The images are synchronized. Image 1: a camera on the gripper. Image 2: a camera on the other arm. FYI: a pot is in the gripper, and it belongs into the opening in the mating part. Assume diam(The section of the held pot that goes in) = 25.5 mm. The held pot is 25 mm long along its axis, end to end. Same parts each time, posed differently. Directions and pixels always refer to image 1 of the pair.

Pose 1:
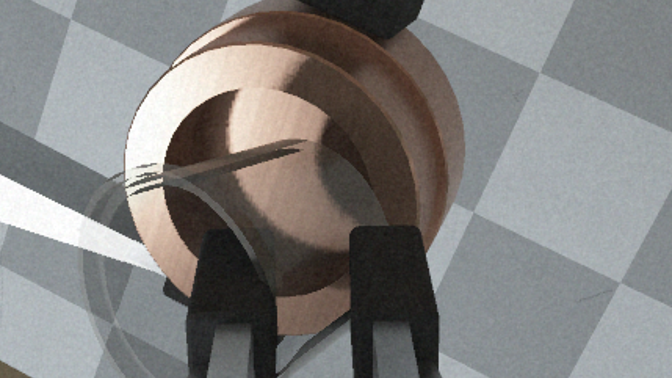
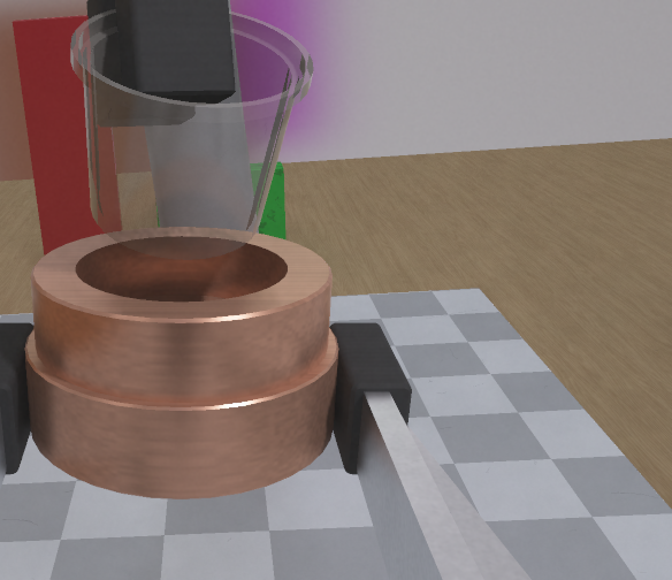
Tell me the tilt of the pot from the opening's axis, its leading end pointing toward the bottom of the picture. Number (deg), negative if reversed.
+0.9
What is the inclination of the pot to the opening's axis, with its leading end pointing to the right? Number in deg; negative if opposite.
+20.7
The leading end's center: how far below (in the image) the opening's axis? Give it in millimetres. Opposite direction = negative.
+1.9
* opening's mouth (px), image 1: (265, 195)
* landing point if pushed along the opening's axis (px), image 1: (324, 216)
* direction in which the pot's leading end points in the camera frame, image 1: [0.62, -0.25, 0.74]

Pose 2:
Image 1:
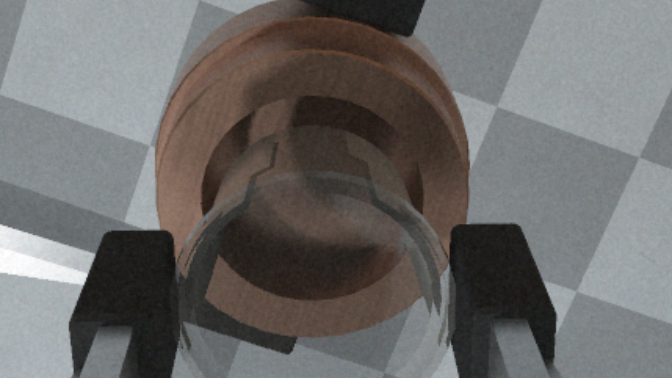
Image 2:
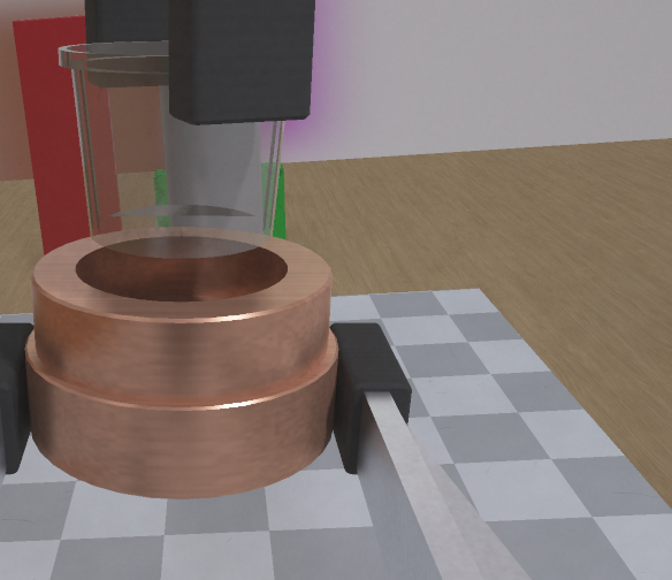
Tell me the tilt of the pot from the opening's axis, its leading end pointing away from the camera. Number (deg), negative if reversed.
0.0
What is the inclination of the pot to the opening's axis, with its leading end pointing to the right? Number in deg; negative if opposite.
0.0
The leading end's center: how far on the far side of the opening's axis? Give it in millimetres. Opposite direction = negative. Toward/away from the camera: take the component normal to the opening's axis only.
0.0
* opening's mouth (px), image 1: (312, 201)
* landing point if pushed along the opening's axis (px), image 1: (312, 201)
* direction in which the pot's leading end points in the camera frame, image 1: [0.00, -0.35, 0.94]

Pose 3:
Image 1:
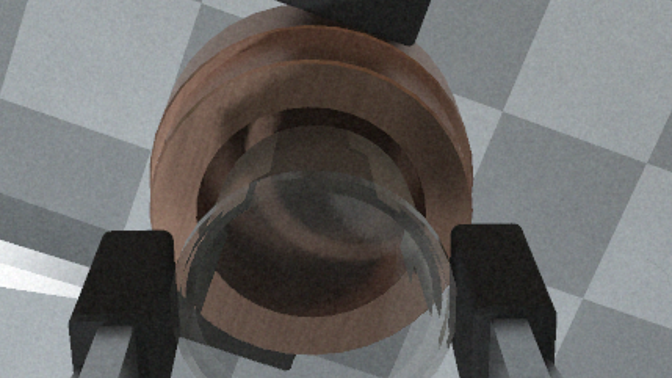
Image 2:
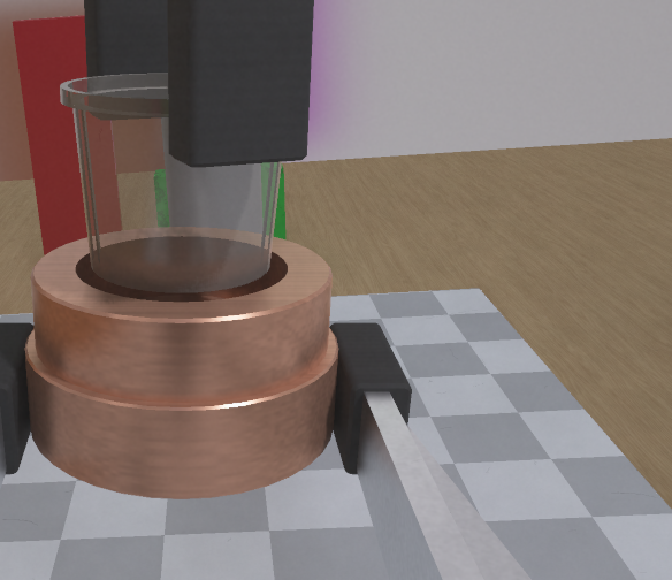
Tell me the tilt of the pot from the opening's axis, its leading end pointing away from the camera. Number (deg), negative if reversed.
0.0
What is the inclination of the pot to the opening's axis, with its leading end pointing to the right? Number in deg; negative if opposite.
+0.4
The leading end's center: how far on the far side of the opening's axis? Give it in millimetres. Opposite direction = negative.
0.0
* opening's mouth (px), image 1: (310, 215)
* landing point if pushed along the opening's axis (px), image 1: (315, 216)
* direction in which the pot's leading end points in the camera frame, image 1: [0.01, -0.36, 0.93]

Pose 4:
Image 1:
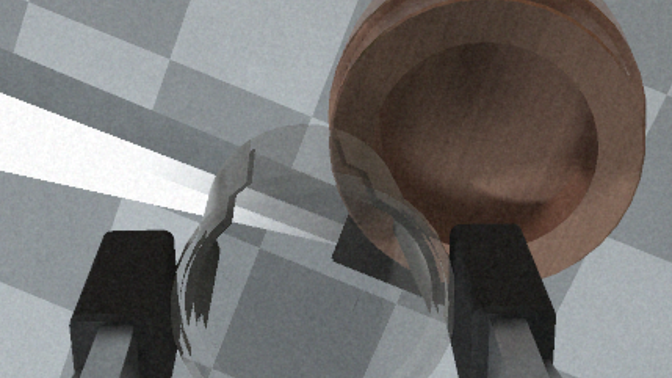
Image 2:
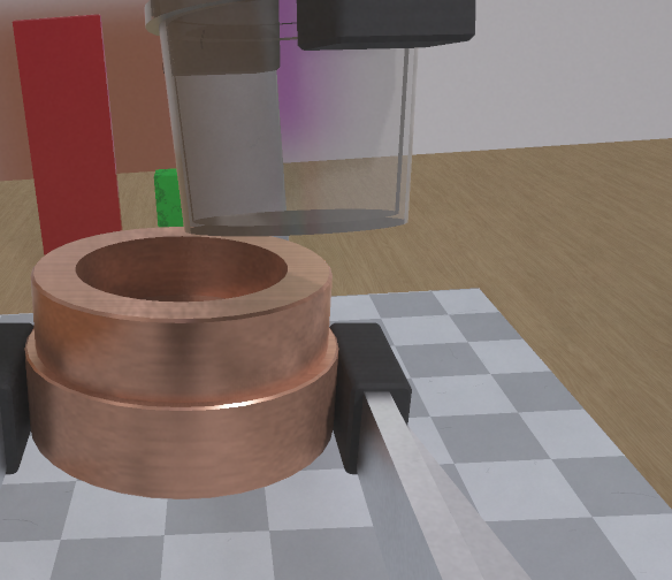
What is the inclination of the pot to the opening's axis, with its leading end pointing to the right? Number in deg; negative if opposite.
-11.3
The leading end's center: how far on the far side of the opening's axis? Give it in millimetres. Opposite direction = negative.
+9.4
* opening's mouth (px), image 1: (484, 150)
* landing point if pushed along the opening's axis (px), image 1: (315, 182)
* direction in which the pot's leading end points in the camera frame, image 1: [-0.06, -0.37, 0.93]

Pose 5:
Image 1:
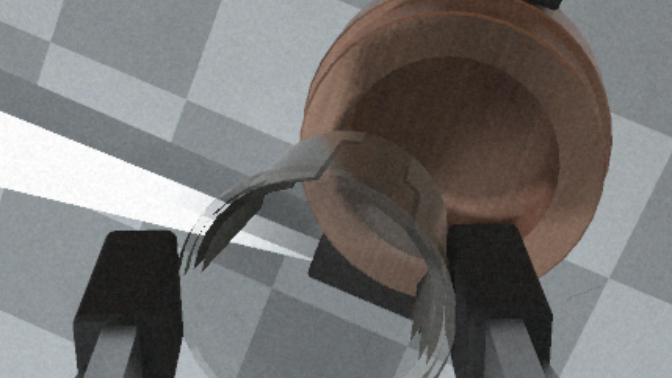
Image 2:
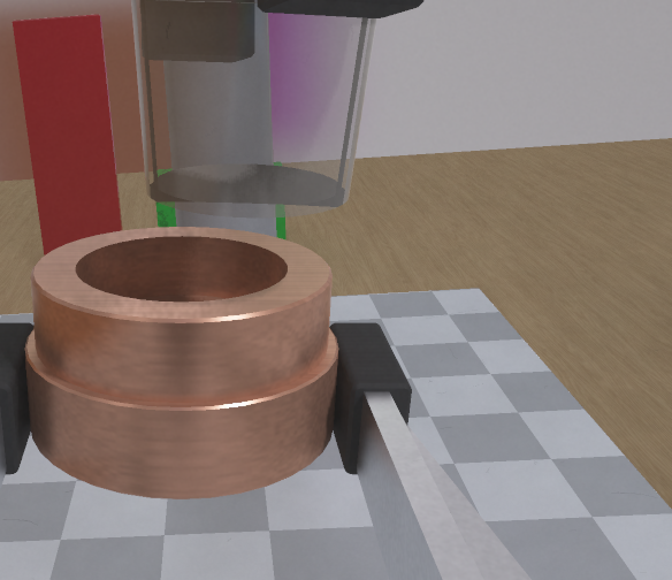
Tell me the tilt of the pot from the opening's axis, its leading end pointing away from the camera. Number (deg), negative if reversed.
-0.6
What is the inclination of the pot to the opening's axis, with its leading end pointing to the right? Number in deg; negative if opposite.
+1.0
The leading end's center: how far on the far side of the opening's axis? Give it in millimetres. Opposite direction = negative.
+7.6
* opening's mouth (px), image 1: (448, 163)
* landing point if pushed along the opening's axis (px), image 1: (363, 190)
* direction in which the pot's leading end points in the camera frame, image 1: [0.20, -0.31, 0.93]
